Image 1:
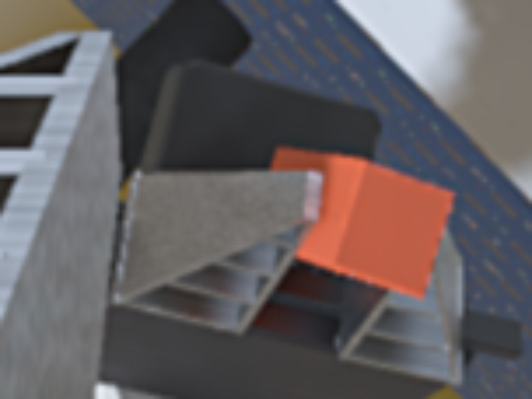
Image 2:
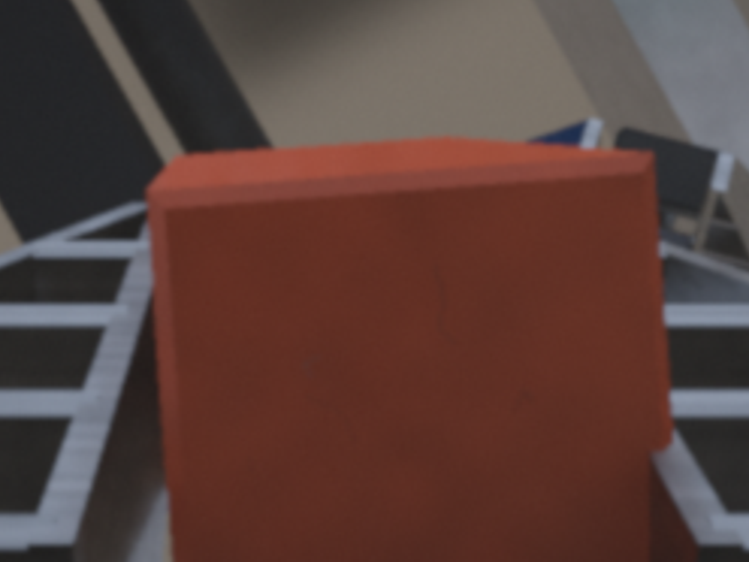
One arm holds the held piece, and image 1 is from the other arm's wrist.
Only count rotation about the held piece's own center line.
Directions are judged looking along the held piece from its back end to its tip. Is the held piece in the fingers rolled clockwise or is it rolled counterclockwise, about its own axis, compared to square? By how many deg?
4° counterclockwise

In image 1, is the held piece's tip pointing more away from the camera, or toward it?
toward

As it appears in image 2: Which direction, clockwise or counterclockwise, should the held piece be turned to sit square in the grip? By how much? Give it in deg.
4° clockwise

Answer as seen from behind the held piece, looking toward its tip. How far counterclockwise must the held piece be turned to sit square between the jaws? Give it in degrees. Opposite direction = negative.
-4
